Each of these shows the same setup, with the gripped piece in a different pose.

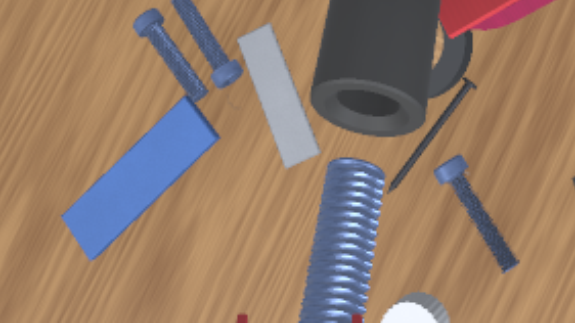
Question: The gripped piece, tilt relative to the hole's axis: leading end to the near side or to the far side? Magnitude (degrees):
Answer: 0°

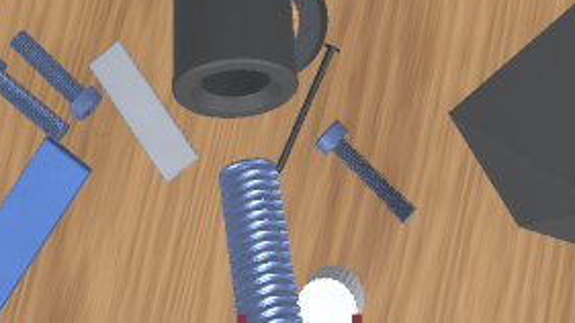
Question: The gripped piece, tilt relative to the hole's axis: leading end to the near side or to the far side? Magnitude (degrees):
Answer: Far side, 1°

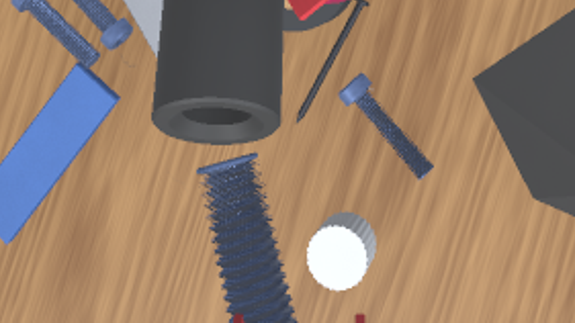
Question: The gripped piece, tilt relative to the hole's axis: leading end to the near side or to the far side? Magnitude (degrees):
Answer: Near side, 18°

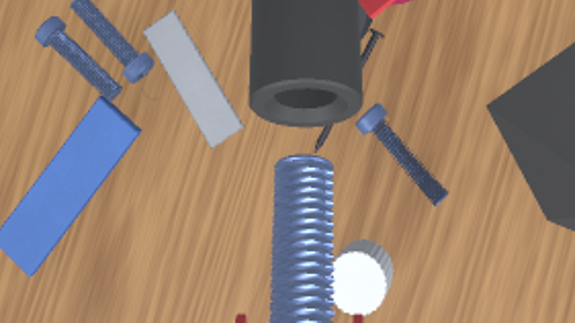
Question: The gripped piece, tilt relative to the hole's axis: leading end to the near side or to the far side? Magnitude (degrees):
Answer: Far side, 2°

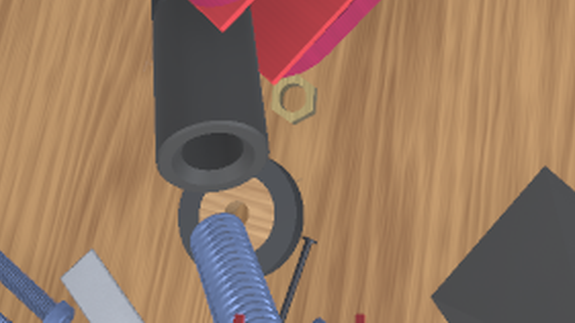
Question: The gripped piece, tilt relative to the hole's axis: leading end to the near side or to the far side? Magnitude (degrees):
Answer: Far side, 17°

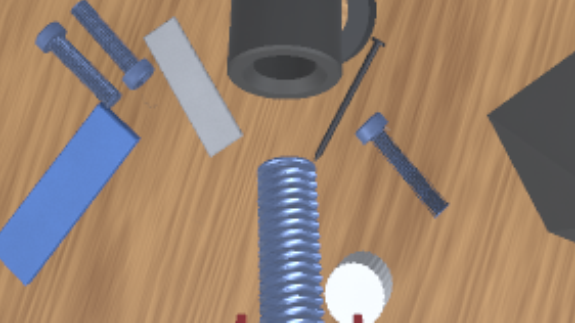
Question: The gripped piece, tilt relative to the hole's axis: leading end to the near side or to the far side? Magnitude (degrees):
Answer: Far side, 2°

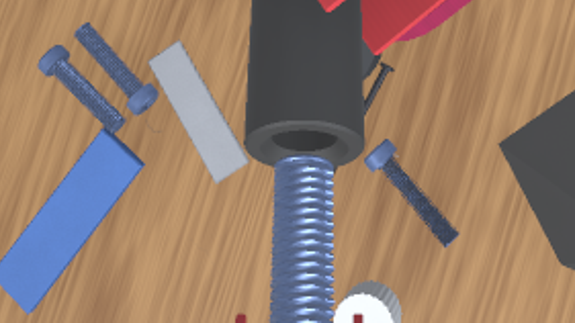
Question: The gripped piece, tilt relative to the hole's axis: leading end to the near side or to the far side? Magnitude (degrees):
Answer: 0°

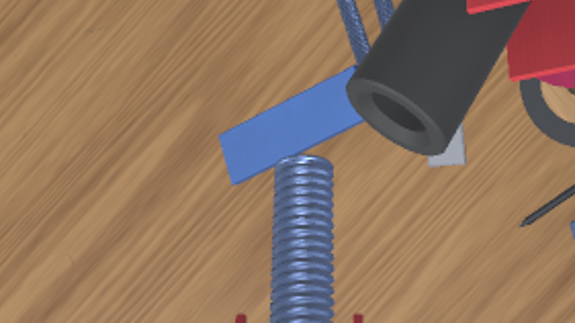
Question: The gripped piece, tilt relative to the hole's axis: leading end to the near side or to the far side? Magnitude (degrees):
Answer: Far side, 8°
